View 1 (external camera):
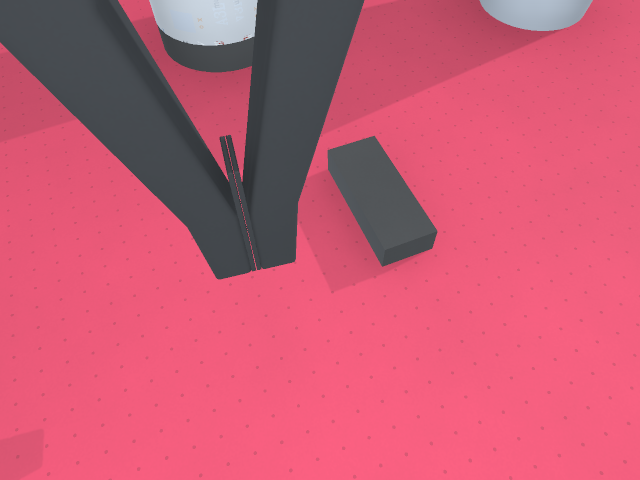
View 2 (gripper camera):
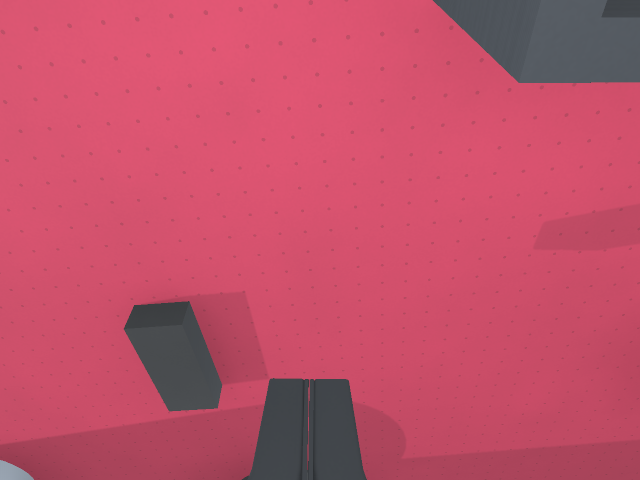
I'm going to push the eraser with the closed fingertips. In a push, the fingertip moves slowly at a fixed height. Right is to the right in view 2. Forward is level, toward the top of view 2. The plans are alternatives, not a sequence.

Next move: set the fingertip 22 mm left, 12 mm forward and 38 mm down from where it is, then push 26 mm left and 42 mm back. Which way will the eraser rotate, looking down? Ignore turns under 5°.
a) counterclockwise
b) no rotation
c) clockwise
a

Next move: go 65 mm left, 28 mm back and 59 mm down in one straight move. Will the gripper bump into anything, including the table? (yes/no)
yes

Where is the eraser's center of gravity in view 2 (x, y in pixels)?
[178, 360]

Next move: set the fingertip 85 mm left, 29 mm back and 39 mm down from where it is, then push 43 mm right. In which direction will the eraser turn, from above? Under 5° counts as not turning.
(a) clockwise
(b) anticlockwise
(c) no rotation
a

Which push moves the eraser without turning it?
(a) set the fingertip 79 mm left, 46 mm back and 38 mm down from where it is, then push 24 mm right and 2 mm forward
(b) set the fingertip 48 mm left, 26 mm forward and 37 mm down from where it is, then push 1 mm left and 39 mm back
(b)
